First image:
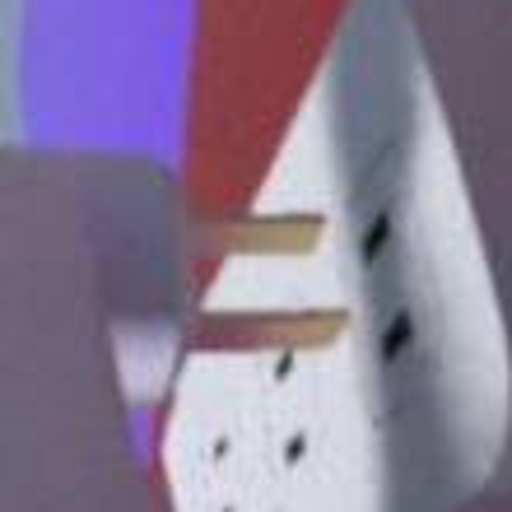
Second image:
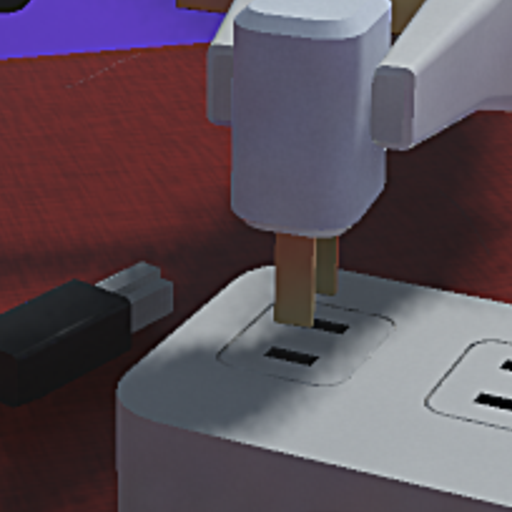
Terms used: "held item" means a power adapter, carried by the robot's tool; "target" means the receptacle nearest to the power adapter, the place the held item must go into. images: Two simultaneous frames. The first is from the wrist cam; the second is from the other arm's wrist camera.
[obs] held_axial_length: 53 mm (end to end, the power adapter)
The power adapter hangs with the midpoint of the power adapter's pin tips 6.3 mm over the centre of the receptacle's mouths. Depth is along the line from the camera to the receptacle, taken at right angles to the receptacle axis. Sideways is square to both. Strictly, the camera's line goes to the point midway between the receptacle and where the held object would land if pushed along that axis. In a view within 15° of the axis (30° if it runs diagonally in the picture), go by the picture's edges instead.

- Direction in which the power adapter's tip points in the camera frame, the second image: [-0.04, 0.95, 0.32]
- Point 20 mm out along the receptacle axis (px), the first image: (211, 291)
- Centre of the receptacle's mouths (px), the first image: (385, 286)
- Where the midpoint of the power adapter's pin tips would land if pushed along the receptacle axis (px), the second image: (305, 343)
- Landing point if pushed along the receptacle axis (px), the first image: (383, 277)
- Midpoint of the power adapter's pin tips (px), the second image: (306, 308)
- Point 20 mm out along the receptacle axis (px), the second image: (310, 229)
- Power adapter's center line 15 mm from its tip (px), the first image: (198, 282)
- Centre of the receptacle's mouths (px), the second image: (307, 340)
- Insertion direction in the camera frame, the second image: [-0.04, 0.95, 0.32]
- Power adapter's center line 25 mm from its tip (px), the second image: (309, 166)
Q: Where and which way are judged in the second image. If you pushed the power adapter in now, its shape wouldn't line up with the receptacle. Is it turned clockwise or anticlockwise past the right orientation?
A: It's turned anticlockwise past it.
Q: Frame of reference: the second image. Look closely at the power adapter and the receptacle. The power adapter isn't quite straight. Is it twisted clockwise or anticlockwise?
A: anticlockwise
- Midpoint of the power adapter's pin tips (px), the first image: (331, 280)
